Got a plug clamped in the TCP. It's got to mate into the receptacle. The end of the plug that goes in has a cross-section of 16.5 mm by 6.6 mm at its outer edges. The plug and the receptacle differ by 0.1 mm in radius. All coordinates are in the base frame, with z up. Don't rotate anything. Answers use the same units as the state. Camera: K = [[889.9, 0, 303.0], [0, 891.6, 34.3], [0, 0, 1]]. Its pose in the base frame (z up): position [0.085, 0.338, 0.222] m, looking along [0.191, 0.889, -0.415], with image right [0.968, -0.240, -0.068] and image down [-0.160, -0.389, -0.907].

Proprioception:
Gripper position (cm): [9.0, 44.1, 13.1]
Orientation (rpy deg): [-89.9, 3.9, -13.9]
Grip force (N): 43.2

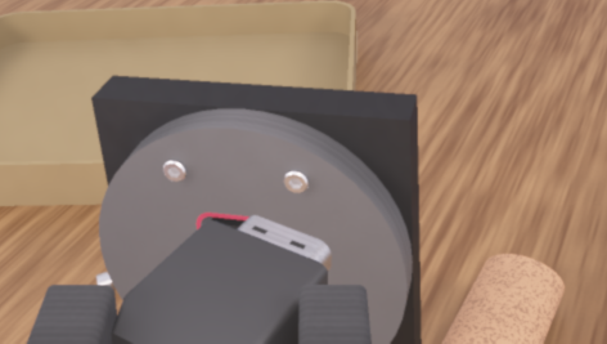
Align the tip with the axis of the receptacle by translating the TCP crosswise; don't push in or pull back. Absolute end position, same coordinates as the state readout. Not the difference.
[7.1, 45.2, 10.7]
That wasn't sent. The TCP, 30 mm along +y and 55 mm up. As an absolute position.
[9.0, 47.1, 18.6]
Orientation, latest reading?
[-89.9, 3.9, -13.9]
